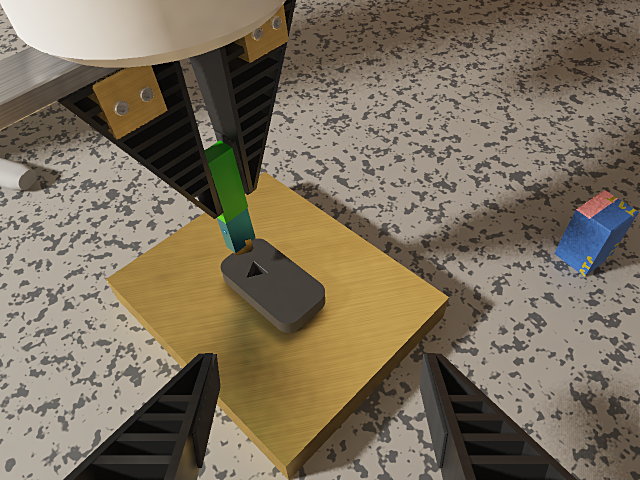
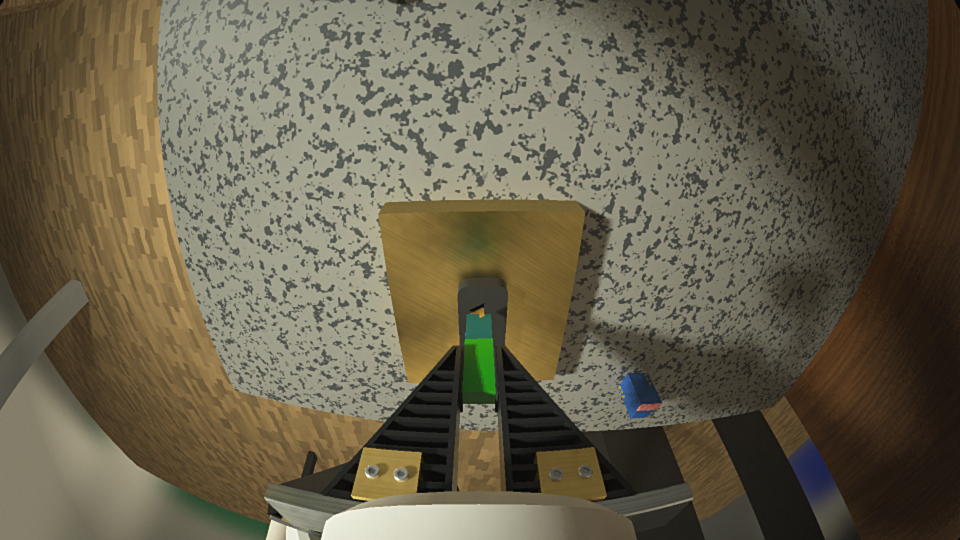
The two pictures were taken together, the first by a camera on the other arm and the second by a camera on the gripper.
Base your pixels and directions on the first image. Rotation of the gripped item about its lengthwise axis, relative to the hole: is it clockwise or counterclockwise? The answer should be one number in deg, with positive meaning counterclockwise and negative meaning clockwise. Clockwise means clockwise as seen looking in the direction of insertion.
1
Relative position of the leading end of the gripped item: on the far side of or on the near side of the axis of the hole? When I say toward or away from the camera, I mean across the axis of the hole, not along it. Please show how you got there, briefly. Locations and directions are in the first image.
The first image: tip at [243, 250], hole at [255, 270]
The second image: tip at [478, 312], hole at [479, 310]
Let g be the gap along the axis, d the offset away from the first image's camera, and s the offset to the right in the first image
s ≈ -3.4 mm
In the first image it looks 9.4 mm out along the axis: 0.62 g + 0.79 d + 0.01 s = 9.4
In the second image it looks 1.1 mm out along the axis: 0.62 g - 0.65 d + 0.44 s = 1.1
Solving: g = 9.2 mm, d = 4.7 mm
Answer: Far side
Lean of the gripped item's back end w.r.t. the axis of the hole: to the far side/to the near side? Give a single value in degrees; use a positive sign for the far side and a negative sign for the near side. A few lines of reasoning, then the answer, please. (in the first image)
If it were straight, the gripped item would be seen about 40° from end-on
It's seen about 43° from end-on
Its back end leans 43 - 40 = 3° to the far side, so its tip points to the near side
Answer: 3
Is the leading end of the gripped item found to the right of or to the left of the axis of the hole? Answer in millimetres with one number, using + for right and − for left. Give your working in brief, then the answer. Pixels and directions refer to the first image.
Tip at [243, 250], hole at [255, 270]
Gap along the axis ≈ 9.2 mm
Pushed straight in, it lands at [246, 263]
Its miss has a component of 7.8 px left
Scale that way ≈ 2.27 px/mm
Offset = 7.8 / 2.27 = 3.4 mm
Answer: -3.4
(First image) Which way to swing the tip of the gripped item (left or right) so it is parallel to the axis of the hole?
Left
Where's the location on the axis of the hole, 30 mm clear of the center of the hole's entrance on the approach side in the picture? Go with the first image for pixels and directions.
[247, 224]
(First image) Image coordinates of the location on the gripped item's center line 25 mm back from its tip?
[231, 209]
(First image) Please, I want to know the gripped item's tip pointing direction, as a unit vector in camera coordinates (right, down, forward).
[0.09, 0.66, 0.74]
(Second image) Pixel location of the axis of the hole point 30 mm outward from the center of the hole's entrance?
[481, 351]
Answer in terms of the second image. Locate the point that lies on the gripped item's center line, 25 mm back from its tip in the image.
[478, 346]
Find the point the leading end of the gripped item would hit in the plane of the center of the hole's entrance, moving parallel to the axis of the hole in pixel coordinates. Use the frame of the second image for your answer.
[478, 301]
